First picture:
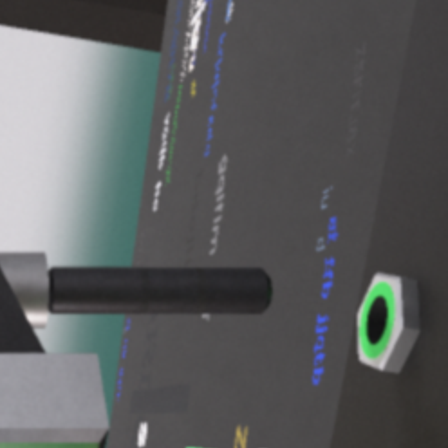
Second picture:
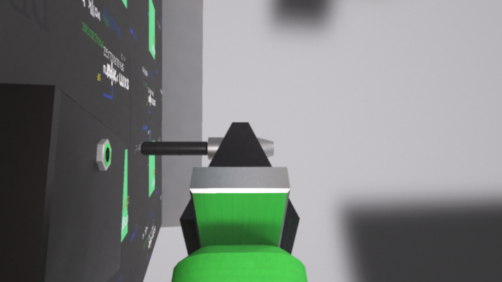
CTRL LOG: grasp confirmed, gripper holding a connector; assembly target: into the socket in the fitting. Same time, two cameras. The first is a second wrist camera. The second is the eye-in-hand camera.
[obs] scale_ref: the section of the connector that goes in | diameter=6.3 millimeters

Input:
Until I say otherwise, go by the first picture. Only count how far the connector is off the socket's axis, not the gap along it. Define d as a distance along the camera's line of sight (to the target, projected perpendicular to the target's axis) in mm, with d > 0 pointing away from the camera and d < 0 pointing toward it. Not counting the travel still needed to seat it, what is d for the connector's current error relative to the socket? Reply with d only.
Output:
3

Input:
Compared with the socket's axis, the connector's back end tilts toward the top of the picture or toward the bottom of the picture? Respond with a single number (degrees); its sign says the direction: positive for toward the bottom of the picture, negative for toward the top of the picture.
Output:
9.2

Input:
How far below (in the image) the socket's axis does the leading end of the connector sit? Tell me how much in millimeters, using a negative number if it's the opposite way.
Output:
-1

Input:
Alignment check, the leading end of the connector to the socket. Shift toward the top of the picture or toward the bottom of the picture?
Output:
Down

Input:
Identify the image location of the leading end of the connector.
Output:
[267, 290]

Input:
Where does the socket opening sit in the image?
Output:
[377, 320]

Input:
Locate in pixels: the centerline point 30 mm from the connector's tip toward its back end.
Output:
[44, 290]

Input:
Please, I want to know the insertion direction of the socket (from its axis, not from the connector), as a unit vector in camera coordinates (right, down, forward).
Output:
[0.99, 0.16, 0.02]

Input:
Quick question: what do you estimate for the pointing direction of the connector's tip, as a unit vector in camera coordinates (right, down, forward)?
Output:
[1.00, 0.00, 0.04]

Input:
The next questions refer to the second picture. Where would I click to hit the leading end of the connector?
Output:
[142, 148]

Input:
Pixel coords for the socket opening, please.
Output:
[107, 154]

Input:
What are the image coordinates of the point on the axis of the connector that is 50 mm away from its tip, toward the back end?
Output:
[252, 148]

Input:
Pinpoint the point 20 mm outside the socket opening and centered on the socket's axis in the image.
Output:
[155, 154]

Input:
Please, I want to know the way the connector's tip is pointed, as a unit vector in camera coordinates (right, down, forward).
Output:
[-1.00, 0.00, -0.04]

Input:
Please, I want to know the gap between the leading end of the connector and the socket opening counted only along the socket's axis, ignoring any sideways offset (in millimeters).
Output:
14 mm

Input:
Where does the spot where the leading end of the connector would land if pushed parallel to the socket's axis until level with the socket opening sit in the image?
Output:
[108, 148]

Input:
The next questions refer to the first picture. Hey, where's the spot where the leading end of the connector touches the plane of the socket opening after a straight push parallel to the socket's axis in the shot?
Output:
[369, 307]
